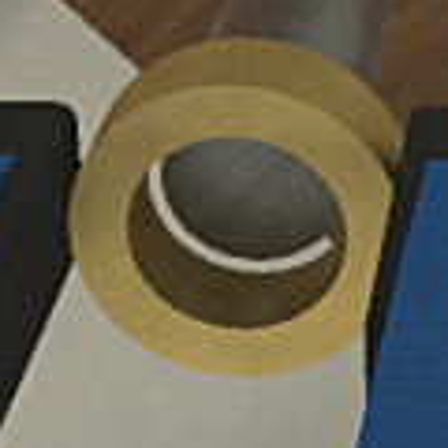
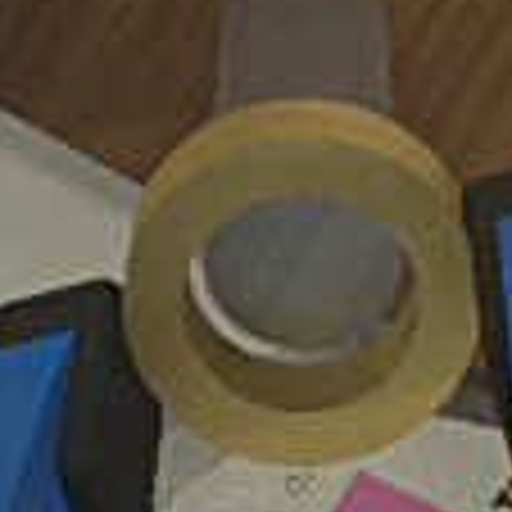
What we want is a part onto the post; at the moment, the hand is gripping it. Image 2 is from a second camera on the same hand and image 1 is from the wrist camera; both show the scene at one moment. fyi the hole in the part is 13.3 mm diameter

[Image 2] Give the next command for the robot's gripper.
It's lined up and straight, so slide it straight on.
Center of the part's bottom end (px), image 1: (254, 180)
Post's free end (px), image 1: (254, 180)
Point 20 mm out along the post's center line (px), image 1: (194, 363)
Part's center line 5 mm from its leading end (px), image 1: (241, 221)
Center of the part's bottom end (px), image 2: (301, 260)
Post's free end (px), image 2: (302, 258)
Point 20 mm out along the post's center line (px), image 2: (301, 408)
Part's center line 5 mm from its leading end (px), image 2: (301, 294)
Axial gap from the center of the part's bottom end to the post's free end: 0.1 mm
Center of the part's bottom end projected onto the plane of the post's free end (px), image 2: (301, 259)
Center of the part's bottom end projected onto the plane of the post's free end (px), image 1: (254, 179)
